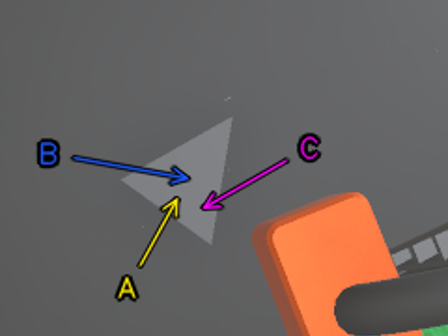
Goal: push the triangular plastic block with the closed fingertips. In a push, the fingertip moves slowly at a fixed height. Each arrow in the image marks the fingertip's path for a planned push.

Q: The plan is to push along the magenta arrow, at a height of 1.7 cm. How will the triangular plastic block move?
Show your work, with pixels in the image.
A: The push goes from (286, 160) to (204, 207).
In the image, it goes mostly left.
The center of mass is at (187, 179).
The push's line passes below the center of mass.
Pushing left, below the center of mass, turns it clockwise.
Answer: It slides, and turns clockwise by about 20° (seen from above).
